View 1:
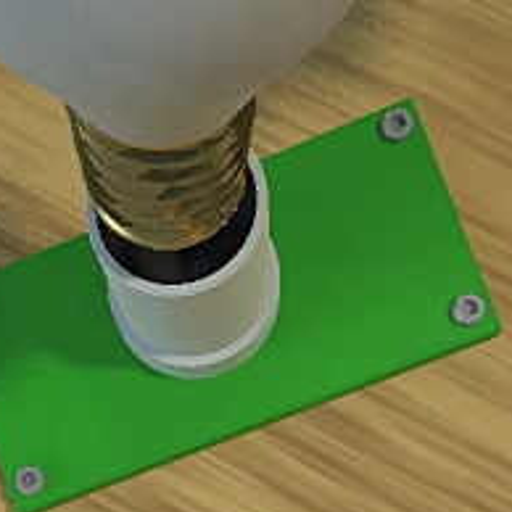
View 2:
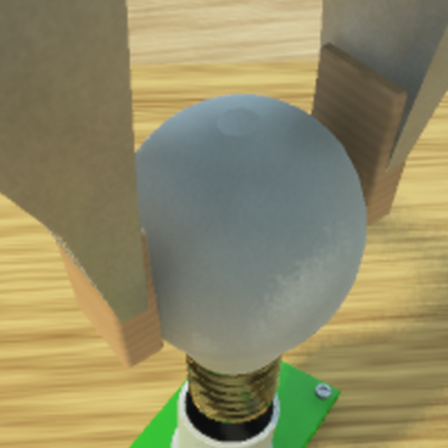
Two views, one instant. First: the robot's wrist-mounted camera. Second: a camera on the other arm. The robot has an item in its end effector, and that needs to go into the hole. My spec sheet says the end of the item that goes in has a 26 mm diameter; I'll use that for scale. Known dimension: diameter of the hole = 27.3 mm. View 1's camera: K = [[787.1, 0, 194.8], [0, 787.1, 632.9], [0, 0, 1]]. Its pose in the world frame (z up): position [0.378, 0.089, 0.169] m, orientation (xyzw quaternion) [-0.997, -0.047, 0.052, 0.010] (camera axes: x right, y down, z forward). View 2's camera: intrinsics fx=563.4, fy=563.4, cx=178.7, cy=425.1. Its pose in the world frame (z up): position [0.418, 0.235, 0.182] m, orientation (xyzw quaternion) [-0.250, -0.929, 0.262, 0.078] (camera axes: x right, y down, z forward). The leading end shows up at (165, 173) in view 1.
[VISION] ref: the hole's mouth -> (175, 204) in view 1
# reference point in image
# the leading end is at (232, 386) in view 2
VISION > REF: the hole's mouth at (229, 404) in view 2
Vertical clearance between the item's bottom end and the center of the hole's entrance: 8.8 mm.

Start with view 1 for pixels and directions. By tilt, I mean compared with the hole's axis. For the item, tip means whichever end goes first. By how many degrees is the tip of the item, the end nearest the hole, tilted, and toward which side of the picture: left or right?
6° to the left
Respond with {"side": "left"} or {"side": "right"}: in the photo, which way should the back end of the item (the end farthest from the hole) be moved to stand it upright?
{"side": "left"}
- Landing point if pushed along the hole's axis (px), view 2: (230, 403)
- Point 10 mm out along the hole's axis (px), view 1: (167, 167)
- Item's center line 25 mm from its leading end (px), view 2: (233, 333)
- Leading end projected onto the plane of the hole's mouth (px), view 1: (172, 205)
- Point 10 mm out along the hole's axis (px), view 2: (232, 384)
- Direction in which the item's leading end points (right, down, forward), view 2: [0.07, 0.47, 0.88]
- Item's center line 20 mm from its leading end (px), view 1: (160, 79)
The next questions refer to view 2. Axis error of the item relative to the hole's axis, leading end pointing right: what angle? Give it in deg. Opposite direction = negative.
4
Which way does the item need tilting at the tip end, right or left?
Left
